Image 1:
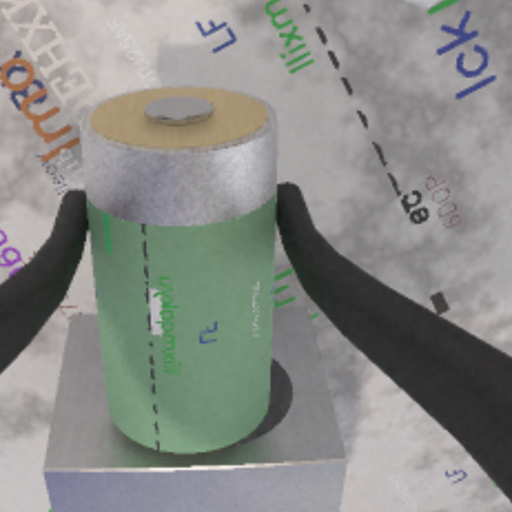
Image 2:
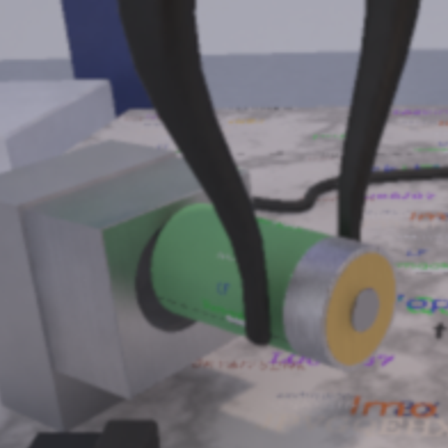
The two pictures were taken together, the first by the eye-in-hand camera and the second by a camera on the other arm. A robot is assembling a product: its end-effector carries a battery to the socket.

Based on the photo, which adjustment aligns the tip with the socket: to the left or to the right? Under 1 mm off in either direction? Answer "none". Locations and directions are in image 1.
right
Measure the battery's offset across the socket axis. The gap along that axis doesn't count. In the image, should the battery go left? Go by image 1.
No
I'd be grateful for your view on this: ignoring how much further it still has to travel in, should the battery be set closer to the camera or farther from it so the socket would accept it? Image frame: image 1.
farther
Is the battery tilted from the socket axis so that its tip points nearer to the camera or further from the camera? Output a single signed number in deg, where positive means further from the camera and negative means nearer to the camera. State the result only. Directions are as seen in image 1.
-2
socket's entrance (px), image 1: [211, 390]
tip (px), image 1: [188, 398]
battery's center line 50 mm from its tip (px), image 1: [180, 174]
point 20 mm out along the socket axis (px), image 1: [210, 313]
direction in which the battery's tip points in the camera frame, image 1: [0.02, 0.92, 0.40]
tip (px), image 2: [193, 259]
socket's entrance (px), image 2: [181, 274]
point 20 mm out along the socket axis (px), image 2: [231, 288]
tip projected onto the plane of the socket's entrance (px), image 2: [191, 258]
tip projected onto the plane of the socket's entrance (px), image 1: [188, 401]
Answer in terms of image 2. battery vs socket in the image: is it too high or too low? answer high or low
high
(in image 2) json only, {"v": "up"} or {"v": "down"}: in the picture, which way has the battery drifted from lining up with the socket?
{"v": "up"}
